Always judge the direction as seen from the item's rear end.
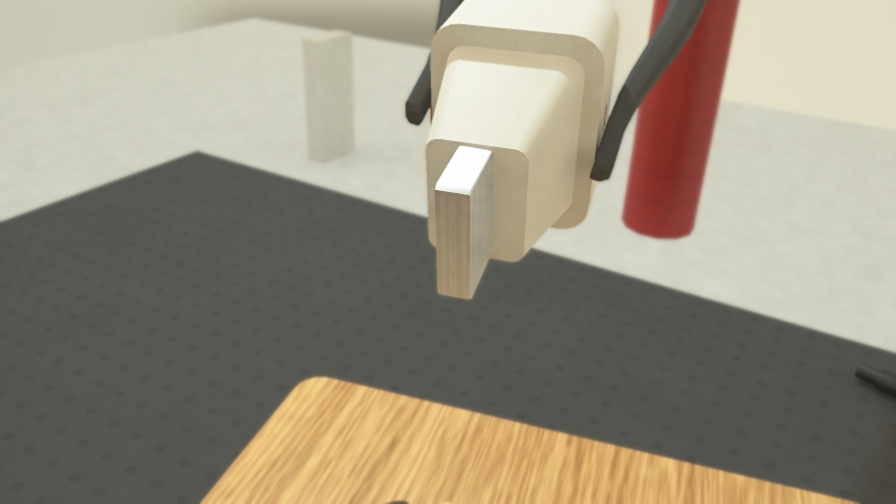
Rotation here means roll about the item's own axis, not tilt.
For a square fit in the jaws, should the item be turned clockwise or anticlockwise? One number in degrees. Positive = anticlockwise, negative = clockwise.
10
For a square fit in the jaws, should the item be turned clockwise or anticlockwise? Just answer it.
Anticlockwise
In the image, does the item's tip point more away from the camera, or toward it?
Toward
